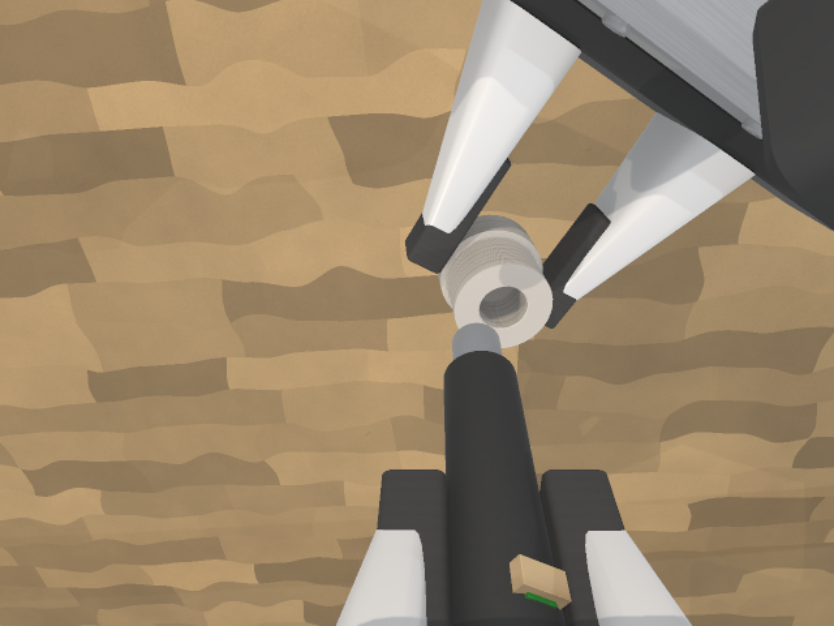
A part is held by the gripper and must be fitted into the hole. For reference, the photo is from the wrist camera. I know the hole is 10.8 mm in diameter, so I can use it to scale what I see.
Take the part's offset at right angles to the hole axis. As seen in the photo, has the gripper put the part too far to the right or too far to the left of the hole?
It has put it too far to the left.

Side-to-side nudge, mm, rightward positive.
8 mm

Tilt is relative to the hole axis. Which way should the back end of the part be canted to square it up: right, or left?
It should be canted right.

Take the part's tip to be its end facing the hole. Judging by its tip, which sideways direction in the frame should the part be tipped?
Left

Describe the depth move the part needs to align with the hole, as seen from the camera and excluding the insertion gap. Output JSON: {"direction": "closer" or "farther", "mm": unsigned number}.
{"direction": "farther", "mm": 3}

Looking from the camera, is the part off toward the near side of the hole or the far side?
Near side

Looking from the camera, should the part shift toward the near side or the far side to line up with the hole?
Far side
